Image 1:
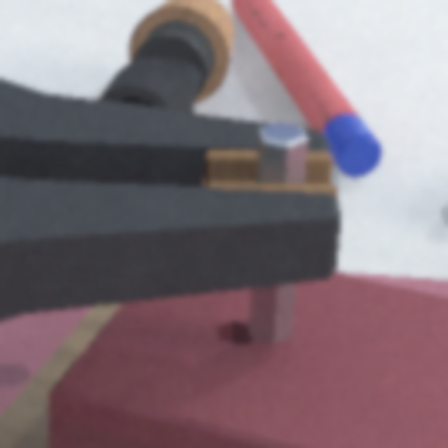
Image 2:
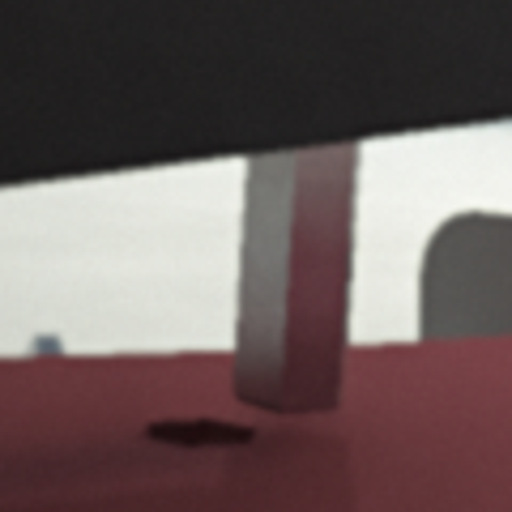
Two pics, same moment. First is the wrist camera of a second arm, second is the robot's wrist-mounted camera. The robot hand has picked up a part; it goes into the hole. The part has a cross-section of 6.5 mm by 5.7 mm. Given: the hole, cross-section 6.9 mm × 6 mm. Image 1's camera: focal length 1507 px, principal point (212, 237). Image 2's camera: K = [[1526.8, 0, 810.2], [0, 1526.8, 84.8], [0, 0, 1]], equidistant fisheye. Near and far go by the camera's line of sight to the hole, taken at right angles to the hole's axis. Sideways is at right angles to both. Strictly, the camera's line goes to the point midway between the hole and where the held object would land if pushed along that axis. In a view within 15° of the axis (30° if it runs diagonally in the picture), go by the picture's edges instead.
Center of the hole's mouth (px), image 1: (238, 332)
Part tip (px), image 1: (269, 333)
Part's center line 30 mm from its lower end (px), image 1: (282, 141)
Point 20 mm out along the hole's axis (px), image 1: (248, 204)
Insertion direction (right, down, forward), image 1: [-0.06, 0.89, 0.46]
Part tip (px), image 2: (289, 399)
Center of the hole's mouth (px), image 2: (198, 432)
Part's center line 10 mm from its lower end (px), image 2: (300, 212)
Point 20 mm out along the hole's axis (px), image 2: (207, 45)
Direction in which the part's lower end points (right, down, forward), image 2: [-0.11, 0.99, 0.05]
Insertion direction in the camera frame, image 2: [-0.05, 1.00, -0.01]
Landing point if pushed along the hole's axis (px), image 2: (289, 431)
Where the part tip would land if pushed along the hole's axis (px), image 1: (268, 344)

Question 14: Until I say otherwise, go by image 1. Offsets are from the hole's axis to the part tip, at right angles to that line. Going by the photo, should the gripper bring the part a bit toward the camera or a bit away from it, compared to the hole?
A bit away from the camera, 2.3 mm.

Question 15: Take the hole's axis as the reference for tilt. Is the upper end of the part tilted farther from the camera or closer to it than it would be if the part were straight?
closer

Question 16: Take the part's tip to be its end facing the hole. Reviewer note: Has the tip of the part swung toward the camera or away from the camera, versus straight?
The tip has swung 5° away from the camera.

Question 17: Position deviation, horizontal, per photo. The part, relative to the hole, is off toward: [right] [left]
Right

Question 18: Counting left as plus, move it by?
4.4 mm

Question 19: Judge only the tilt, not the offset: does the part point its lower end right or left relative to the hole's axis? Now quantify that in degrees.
Right, 1°

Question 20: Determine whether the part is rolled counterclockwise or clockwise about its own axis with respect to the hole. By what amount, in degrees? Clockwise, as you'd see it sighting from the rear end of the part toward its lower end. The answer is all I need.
Clockwise, 2°
